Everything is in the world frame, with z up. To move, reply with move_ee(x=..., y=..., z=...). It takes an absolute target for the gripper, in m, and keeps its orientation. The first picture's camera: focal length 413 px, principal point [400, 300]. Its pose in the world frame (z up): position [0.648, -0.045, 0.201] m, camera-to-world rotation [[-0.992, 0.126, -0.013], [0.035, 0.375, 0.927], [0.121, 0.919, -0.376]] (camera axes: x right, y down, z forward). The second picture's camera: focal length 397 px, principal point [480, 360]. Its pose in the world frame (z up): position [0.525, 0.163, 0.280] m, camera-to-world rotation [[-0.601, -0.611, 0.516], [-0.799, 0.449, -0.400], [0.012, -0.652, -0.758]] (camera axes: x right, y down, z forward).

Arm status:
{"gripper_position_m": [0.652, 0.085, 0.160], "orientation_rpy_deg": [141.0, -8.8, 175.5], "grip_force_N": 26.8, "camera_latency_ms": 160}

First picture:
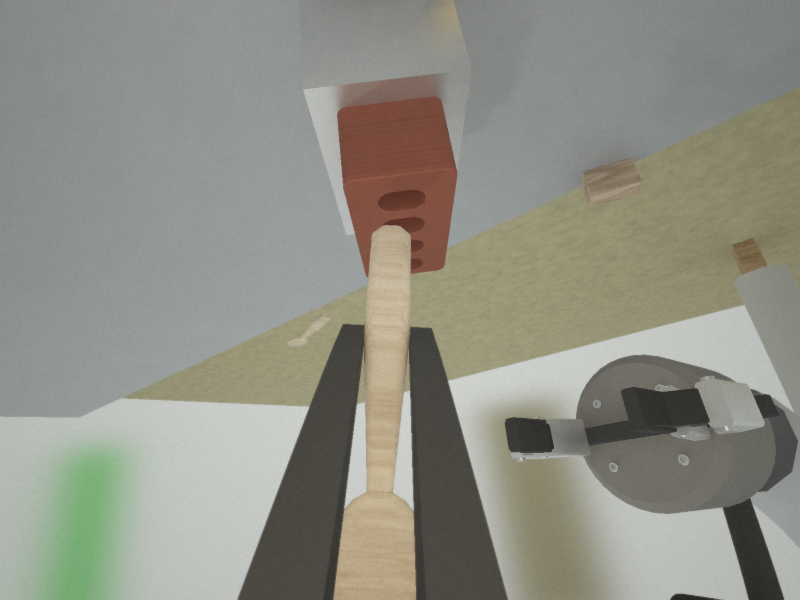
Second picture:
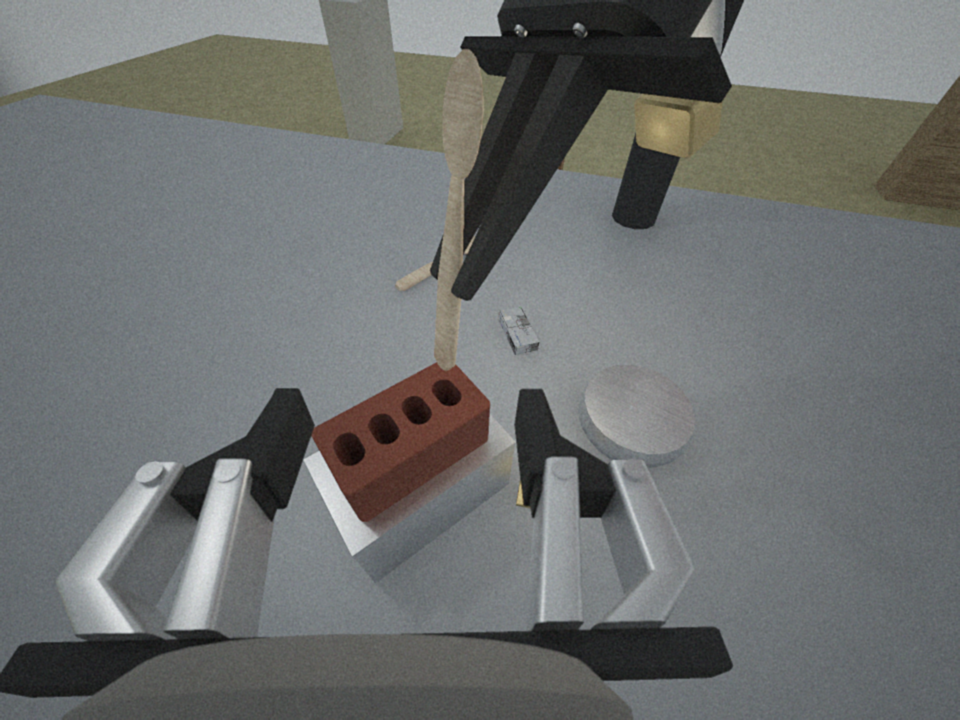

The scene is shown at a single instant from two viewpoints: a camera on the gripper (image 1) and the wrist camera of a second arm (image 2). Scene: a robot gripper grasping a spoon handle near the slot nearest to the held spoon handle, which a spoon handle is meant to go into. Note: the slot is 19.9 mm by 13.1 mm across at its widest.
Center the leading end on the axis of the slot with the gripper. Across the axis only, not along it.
move_ee(x=0.646, y=0.088, z=0.160)
